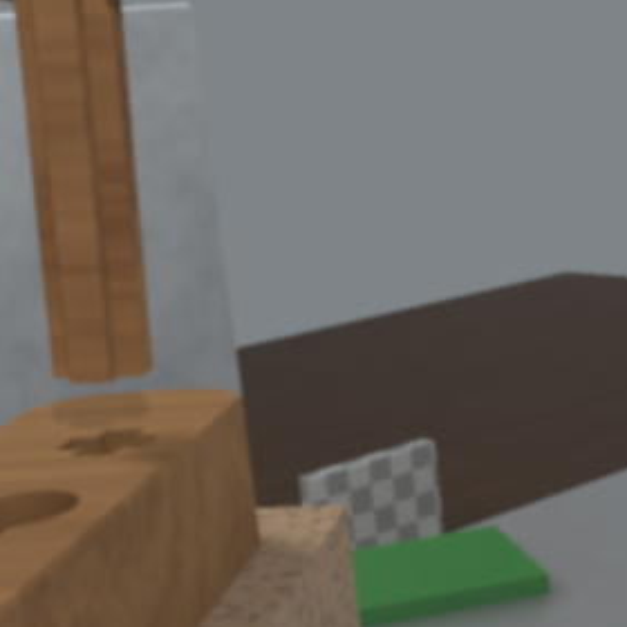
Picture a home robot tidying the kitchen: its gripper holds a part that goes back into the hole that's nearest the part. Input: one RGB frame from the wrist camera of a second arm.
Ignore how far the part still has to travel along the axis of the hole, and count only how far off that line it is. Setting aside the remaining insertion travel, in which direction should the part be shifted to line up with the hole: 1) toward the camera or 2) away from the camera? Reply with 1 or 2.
1

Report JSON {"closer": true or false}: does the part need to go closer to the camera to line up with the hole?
{"closer": true}

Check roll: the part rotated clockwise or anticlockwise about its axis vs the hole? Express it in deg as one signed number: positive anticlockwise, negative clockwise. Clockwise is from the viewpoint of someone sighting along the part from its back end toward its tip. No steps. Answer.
5

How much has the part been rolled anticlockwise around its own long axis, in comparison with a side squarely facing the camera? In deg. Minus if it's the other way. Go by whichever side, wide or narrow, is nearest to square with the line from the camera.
-17

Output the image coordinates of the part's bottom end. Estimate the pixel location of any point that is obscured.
(103, 372)

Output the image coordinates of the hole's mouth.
(108, 442)

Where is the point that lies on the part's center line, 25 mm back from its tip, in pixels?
(87, 203)

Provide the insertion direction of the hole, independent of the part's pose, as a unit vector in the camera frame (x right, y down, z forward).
[0.10, 0.96, 0.24]

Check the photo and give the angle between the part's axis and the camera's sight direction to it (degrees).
78

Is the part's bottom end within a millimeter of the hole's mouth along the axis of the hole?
No

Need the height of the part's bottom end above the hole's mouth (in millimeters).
9.8

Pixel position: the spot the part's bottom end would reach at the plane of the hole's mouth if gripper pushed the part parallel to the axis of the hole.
(113, 436)
